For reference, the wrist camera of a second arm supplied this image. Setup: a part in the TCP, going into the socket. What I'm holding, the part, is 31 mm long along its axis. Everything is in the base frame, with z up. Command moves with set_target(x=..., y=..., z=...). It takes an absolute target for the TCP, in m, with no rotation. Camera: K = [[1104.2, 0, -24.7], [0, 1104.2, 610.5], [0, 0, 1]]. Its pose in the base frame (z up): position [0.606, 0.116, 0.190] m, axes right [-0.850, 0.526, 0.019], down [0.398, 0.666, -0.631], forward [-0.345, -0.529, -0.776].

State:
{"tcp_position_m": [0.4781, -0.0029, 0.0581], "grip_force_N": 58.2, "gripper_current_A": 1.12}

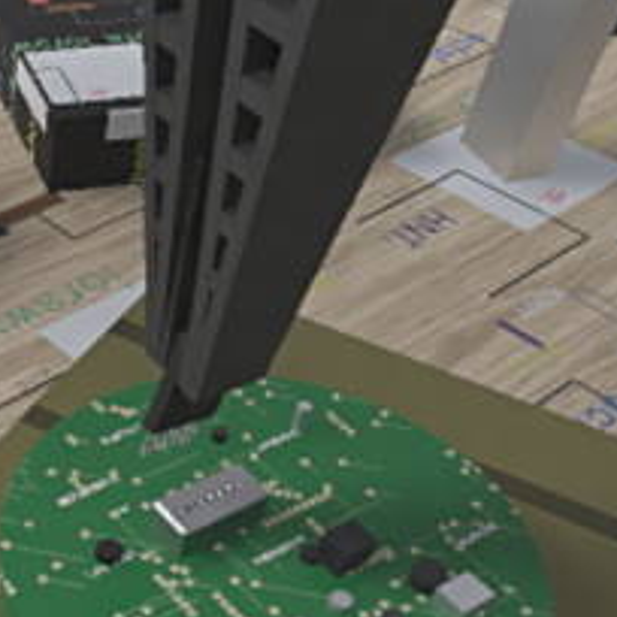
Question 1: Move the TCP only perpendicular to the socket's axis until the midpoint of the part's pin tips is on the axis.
set_target(x=0.4704, y=0.0057, z=0.0581)
